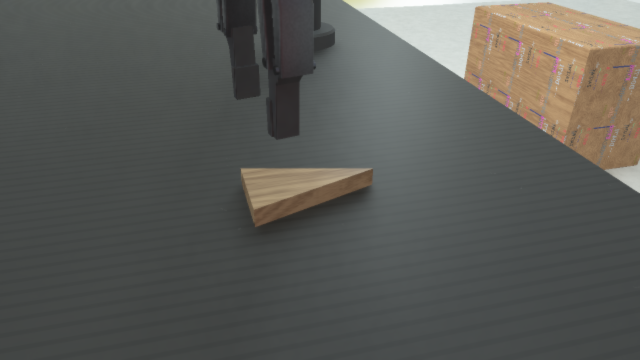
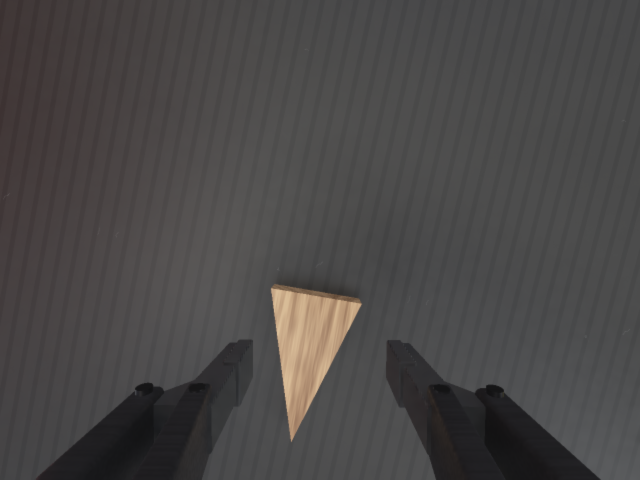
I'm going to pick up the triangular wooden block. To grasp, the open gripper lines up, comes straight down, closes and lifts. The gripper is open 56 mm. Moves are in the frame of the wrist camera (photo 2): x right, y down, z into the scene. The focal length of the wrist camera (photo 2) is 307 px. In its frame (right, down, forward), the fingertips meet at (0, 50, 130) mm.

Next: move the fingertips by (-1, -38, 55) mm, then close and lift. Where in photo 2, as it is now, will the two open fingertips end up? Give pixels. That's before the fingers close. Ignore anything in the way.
(271, 260) and (364, 260)

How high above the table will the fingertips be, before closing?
5 mm

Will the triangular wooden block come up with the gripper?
No
